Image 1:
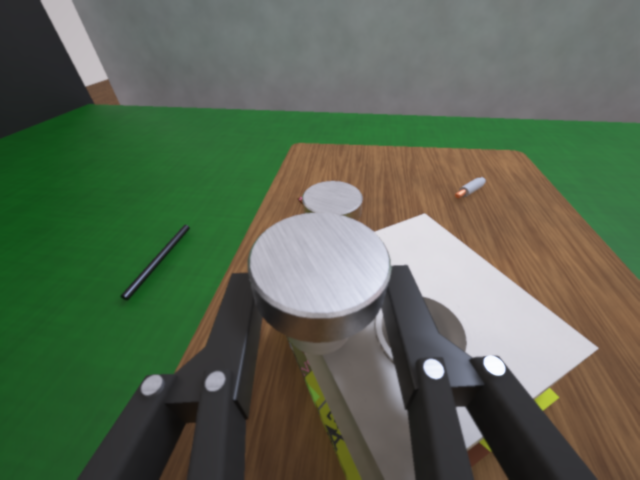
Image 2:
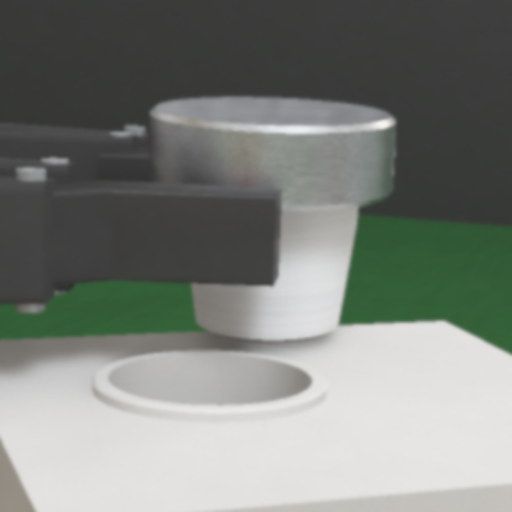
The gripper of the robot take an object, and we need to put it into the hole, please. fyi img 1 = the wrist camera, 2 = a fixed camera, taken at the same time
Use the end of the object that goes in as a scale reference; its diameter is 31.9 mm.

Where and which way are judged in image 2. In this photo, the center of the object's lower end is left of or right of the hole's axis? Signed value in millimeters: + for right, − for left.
9.3
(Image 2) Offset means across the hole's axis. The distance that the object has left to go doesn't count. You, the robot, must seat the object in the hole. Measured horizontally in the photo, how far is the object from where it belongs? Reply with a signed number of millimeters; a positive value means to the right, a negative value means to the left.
+9.3 mm
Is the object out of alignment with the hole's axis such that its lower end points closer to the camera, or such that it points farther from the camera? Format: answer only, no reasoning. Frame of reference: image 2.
farther
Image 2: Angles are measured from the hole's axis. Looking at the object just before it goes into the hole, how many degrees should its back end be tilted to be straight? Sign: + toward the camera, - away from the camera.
-3°
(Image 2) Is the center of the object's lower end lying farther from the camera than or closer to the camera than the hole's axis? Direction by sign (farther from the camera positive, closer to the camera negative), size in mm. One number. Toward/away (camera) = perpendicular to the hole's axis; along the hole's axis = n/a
40.2
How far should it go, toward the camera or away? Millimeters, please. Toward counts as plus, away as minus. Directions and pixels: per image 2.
+40.2 mm
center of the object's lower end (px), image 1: (318, 322)
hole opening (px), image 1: (422, 329)
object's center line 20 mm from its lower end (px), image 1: (319, 292)
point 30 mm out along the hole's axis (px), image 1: (441, 280)
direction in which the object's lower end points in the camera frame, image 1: [-0.02, 0.76, 0.65]
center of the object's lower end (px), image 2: (267, 320)
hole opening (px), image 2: (211, 377)
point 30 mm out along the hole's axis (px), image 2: (216, 191)
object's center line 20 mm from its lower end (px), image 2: (270, 215)
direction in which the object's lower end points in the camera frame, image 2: [-0.04, 0.98, 0.20]
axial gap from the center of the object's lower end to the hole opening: 0.8 mm
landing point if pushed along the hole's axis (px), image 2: (267, 324)
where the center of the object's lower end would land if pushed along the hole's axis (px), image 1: (318, 323)
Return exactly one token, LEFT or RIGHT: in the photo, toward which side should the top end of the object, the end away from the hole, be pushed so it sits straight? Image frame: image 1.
LEFT
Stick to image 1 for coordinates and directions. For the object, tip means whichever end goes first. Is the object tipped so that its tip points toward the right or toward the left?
Its tip points toward the left.
